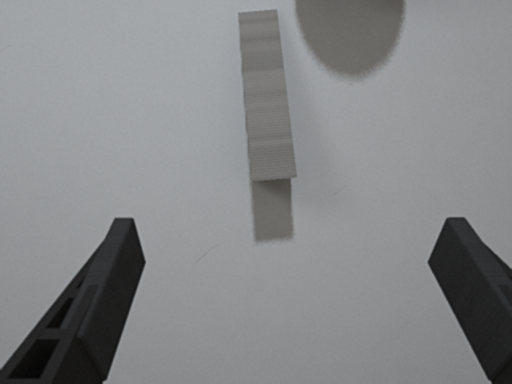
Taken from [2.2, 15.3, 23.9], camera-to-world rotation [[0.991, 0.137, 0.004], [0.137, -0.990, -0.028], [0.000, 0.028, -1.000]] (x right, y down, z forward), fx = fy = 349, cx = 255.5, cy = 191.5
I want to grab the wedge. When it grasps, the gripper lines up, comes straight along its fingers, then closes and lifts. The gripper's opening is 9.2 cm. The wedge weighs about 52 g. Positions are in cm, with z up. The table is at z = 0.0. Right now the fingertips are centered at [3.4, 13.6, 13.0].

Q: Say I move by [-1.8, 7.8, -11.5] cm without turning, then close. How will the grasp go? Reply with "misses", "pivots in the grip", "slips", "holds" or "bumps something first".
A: holds
